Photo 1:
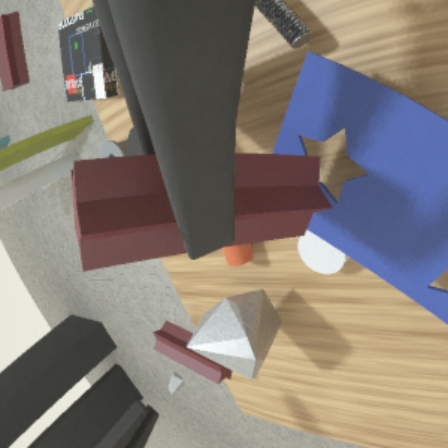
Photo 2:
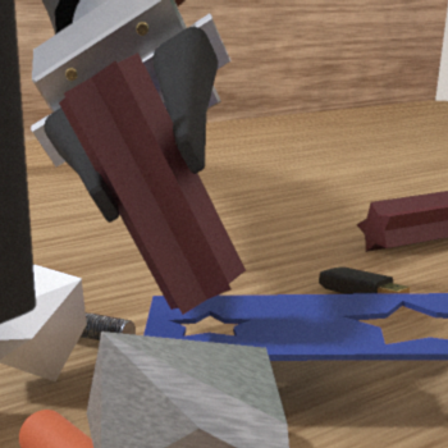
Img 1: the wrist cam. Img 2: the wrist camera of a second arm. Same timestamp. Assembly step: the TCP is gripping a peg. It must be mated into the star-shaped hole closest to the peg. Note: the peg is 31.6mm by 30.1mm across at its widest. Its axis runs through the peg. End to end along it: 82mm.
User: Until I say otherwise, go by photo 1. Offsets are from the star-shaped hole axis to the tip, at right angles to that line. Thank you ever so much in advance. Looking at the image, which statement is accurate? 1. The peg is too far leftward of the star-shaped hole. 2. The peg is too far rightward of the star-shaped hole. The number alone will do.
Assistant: 1
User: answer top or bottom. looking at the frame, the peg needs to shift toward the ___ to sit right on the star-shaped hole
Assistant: top
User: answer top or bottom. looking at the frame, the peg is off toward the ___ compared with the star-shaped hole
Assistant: bottom
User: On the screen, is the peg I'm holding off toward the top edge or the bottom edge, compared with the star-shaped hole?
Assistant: bottom
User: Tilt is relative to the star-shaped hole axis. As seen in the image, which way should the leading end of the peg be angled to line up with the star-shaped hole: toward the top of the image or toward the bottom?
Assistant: top
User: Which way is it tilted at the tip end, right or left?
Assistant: right
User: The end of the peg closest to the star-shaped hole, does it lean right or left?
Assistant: It leans right.
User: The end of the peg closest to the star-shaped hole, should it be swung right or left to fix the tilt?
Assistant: It should be swung left.
